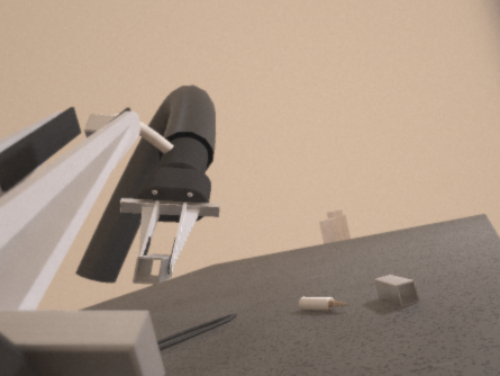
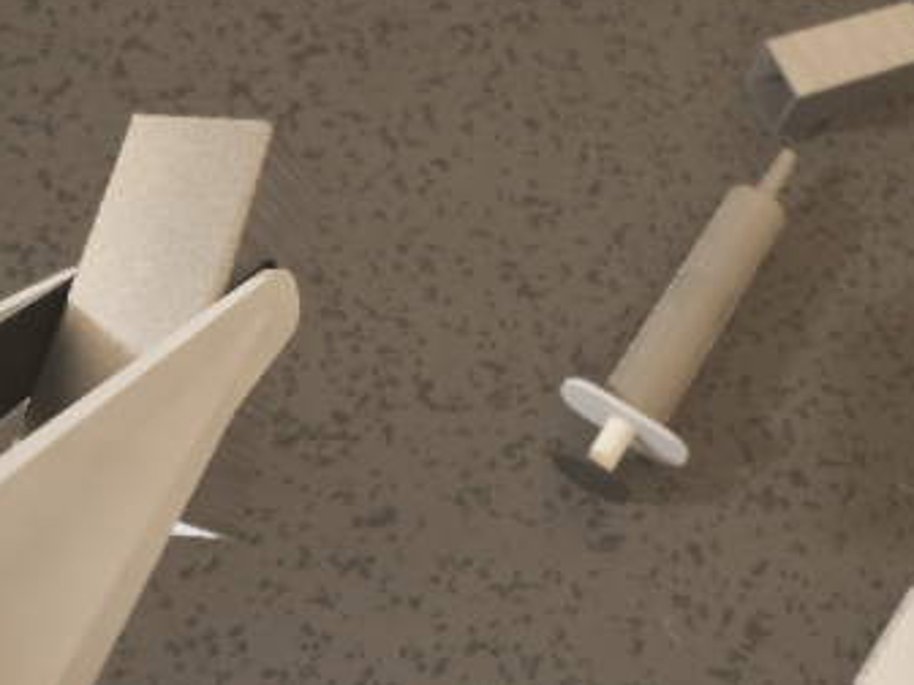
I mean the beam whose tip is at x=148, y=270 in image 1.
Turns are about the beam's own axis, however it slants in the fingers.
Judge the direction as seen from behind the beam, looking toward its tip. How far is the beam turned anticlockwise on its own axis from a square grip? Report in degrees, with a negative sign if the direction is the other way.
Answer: +2
